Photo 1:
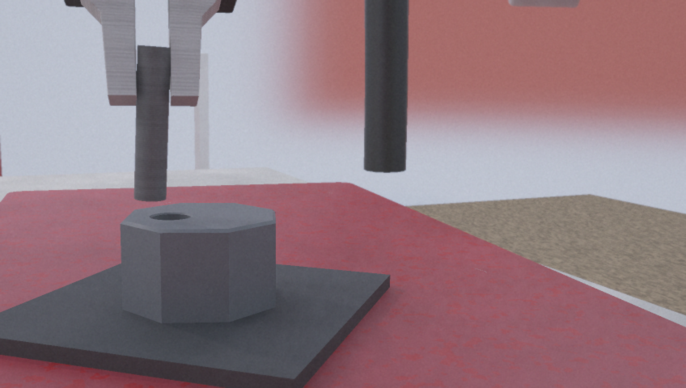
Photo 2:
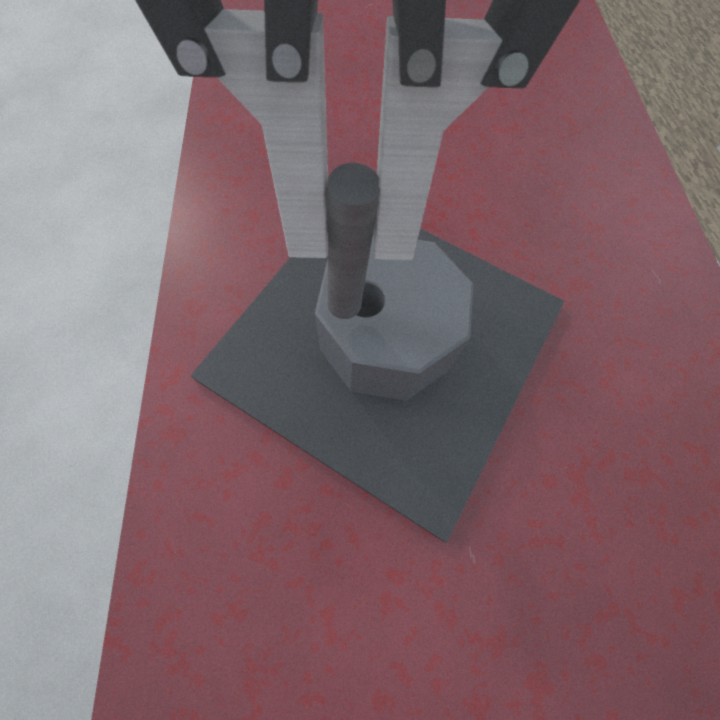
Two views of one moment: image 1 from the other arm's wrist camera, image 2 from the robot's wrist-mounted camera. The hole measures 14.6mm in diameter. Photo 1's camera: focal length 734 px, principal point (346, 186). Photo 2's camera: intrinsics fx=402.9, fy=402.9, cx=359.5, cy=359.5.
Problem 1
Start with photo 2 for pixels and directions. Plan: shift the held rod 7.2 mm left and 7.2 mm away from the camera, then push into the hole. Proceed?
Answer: No. That move goes the wrong way. Swing the held rod's top 3° left and 2° away from the camera, pivoting on its lower end. Shift the held rod 7.2 mm right and 7.2 mm away from the camera. Then push it straight in.
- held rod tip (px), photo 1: (150, 198)
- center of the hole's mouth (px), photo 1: (171, 216)
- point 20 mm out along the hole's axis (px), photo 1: (170, 162)
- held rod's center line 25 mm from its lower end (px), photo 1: (152, 129)
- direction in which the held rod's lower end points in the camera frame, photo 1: [-0.07, 0.98, 0.17]
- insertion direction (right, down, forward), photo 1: [-0.02, 0.99, 0.14]
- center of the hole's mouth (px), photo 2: (365, 298)
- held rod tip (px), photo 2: (344, 304)
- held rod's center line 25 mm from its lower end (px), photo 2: (347, 261)
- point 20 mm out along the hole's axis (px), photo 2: (368, 265)
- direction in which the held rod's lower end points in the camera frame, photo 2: [-0.08, 0.34, 0.94]
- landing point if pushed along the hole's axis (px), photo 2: (344, 315)
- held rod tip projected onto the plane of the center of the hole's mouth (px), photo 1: (150, 220)
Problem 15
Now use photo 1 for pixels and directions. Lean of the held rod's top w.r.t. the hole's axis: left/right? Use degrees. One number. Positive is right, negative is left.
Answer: 3
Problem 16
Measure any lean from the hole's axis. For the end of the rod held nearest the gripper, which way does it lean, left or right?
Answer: right
